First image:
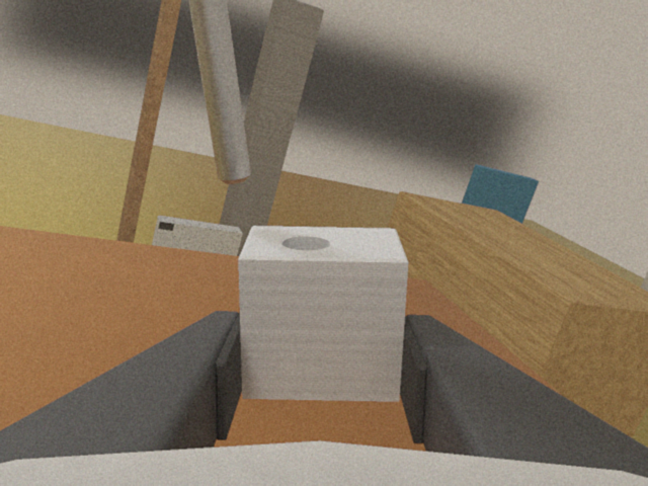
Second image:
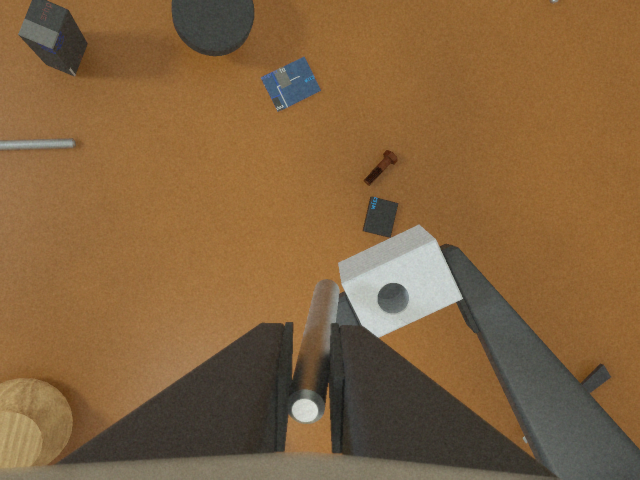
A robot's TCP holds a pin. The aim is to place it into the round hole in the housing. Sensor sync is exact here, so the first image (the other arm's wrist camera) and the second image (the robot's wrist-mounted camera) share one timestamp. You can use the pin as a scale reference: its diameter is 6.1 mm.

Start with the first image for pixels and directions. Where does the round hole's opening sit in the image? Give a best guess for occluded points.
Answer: (306, 242)

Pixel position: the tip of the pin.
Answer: (235, 181)

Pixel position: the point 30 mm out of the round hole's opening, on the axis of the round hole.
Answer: (308, 56)

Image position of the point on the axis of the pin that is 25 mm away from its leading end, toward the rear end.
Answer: (213, 37)

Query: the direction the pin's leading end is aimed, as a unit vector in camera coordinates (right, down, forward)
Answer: [0.09, 0.93, 0.36]

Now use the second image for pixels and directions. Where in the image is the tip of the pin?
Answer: (327, 289)

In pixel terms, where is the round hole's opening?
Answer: (393, 298)

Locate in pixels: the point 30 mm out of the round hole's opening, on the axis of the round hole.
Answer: (411, 338)

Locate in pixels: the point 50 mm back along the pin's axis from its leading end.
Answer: (307, 396)

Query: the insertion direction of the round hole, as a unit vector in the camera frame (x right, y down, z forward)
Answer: [0.00, -0.18, 0.98]

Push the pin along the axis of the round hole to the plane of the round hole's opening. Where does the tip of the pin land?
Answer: (326, 281)

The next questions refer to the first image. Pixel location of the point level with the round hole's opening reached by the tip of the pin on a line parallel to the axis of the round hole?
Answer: (236, 221)

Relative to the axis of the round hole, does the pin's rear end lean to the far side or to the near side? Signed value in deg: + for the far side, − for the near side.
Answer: -2

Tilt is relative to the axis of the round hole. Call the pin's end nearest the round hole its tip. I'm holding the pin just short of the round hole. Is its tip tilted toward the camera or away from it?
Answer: Away from the camera.

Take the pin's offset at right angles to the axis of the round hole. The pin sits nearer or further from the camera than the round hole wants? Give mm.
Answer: Further, 12.8 mm.

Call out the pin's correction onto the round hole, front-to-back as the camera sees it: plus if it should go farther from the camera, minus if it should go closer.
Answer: -12.8 mm

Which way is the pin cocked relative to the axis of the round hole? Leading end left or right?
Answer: Right

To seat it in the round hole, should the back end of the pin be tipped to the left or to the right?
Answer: right

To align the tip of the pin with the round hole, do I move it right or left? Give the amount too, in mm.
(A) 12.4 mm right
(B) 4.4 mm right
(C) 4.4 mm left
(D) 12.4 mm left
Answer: A

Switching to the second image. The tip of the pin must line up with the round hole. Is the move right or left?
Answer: Right
